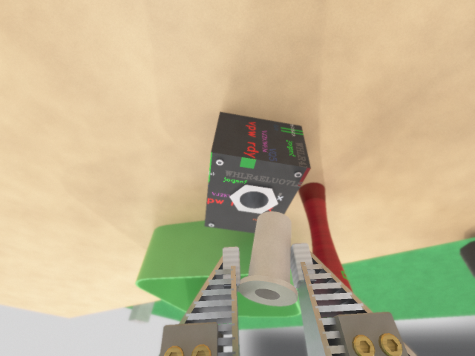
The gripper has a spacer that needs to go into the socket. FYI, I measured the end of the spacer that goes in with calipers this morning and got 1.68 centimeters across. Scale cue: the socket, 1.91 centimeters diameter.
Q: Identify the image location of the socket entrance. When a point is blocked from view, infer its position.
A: (254, 200)
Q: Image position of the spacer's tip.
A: (274, 222)
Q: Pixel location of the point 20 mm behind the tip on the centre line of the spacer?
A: (270, 260)
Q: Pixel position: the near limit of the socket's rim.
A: (253, 191)
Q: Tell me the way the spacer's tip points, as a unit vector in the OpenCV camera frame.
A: [0.19, -0.67, 0.72]
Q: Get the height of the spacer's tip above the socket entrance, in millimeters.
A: 29
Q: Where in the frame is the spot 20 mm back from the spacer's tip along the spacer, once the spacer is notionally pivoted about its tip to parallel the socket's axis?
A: (276, 262)
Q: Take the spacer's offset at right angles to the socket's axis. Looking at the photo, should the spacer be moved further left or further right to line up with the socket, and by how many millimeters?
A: Further left, 11 mm
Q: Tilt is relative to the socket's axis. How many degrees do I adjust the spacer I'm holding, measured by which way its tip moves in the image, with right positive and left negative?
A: -7°
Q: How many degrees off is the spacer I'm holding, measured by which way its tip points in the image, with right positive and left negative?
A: 7°
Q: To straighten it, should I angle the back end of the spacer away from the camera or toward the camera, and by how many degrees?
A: Away from the camera, 5 degrees
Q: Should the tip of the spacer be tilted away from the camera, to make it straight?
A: No
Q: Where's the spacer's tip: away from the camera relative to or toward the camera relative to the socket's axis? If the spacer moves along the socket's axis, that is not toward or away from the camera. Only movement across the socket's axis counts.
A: Toward
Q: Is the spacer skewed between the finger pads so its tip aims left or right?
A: Right
